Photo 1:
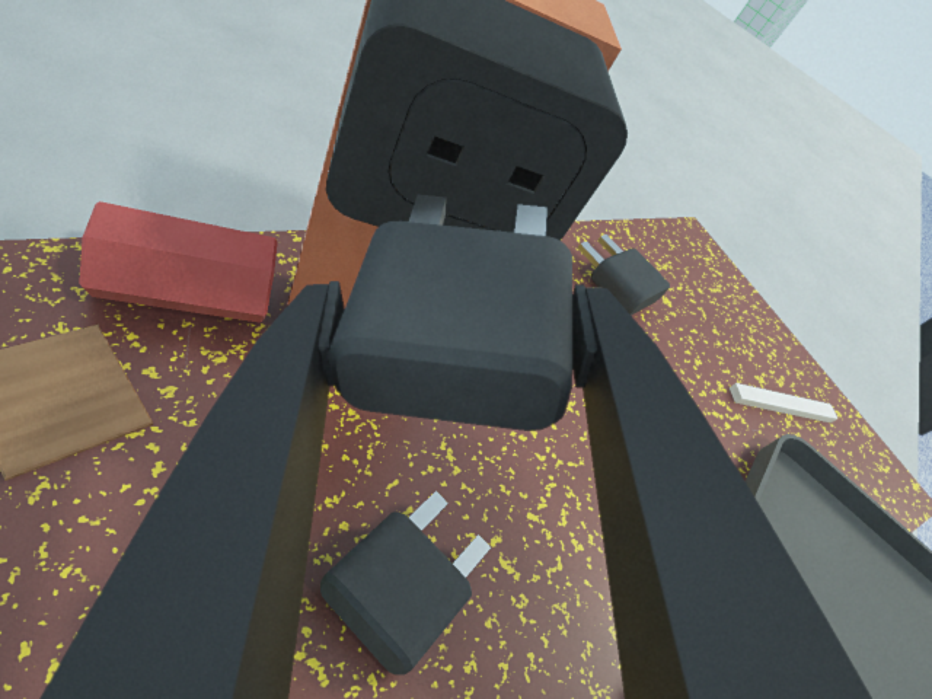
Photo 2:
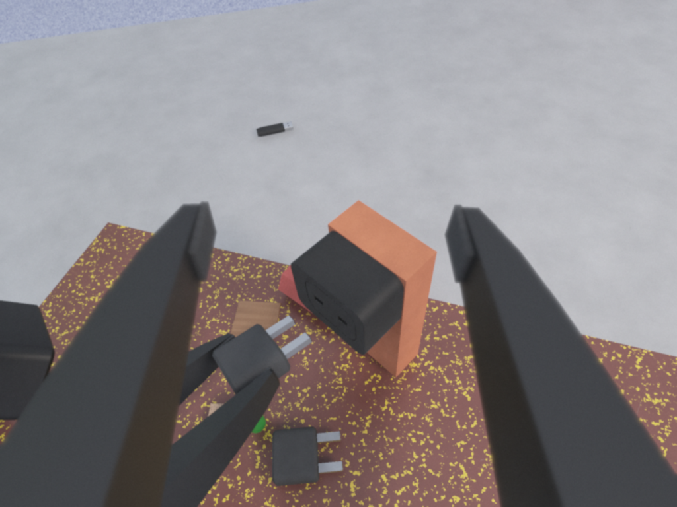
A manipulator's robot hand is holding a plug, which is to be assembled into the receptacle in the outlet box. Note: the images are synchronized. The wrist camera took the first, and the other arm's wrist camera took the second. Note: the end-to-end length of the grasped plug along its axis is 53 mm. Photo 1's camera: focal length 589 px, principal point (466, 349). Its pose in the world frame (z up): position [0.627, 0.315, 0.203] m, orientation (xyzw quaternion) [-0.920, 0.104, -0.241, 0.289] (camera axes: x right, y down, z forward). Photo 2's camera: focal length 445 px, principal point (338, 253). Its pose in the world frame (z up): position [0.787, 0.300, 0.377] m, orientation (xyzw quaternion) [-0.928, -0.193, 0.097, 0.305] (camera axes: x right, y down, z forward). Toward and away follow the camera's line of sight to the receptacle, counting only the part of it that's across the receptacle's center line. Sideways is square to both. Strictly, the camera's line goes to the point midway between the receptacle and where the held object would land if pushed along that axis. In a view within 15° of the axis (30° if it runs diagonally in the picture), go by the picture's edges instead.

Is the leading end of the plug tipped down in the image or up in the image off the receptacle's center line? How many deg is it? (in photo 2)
8° down
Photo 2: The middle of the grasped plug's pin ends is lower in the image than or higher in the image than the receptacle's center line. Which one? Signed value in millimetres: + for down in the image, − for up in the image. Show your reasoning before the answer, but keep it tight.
Leading end at (300, 327), receptacle at (330, 311)
Gap along the axis ≈ 22.3 mm
Pushed straight in, it lands at (326, 305)
Its miss has a component of 7.2 px up in the image
Scale that way ≈ 1.56 px/mm
Offset = 7.2 / 1.56 = 4.6 mm
Final answer: -4.6
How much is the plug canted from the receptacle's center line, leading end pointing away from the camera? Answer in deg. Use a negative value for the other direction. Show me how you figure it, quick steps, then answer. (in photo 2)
If it were straight, the plug would be seen about 77° from end-on
It's seen about 80° from end-on
Its rear end leans 80 - 77 = 3° farther from the camera, so its leading end points closer to the camera
Final answer: -3
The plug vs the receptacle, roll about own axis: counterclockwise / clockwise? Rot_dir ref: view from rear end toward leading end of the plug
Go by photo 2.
Counterclockwise
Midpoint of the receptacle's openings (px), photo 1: (486, 165)
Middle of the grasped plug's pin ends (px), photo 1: (481, 207)
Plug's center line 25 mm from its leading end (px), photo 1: (467, 281)
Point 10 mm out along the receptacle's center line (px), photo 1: (487, 190)
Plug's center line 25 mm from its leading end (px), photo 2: (266, 350)
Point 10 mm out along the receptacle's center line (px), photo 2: (319, 321)
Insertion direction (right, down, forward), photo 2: [0.70, -0.59, 0.39]
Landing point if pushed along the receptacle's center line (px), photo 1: (478, 150)
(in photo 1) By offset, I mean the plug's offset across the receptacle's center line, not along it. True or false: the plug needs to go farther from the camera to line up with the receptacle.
True
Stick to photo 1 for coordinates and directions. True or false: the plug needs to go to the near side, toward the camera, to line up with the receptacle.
False
